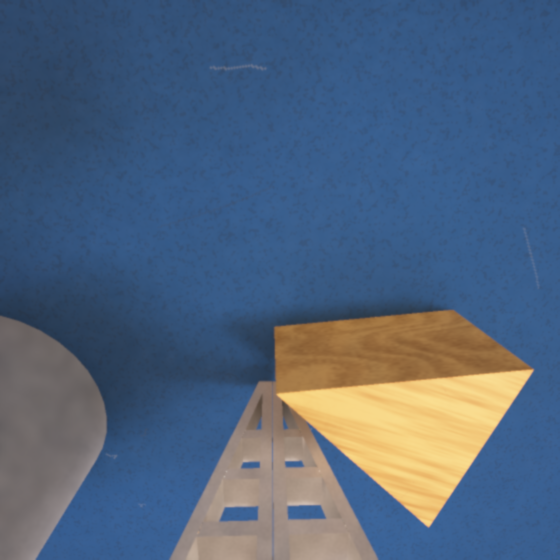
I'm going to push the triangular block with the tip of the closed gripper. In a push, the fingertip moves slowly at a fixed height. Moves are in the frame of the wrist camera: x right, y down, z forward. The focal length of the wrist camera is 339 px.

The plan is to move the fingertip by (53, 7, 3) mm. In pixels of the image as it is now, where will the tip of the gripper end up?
(404, 404)

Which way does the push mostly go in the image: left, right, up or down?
right

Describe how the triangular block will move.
It slides, and turns counterclockwise by about 25° (seen from above).
